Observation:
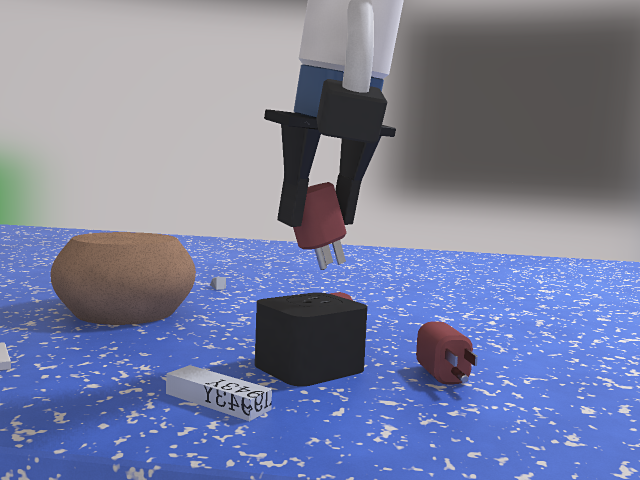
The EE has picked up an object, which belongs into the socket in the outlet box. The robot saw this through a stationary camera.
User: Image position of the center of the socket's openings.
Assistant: (314, 300)

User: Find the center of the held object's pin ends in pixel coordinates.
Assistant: (330, 266)

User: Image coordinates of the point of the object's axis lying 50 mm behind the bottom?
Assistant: (309, 192)

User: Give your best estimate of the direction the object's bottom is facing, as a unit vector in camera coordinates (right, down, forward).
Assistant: [0.27, 0.95, 0.15]

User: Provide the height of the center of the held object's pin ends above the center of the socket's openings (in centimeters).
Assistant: 2.4 cm

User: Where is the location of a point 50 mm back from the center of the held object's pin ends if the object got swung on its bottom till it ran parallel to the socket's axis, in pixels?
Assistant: (333, 189)

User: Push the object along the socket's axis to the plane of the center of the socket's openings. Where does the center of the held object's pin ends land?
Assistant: (328, 302)

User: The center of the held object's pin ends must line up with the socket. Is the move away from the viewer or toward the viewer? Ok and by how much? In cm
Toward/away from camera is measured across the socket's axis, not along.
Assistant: Can't tell exactly from this view: somewhere between 0.1 cm toward and 1.2 cm away. I'd look again from closer, or from another side.

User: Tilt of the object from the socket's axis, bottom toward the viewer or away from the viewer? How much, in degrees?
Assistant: away, 2 degrees

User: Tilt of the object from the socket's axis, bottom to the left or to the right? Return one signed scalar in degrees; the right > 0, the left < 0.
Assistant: 18

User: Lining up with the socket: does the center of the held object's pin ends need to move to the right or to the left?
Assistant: left

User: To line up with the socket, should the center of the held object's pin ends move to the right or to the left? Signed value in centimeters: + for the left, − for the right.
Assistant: 0.9
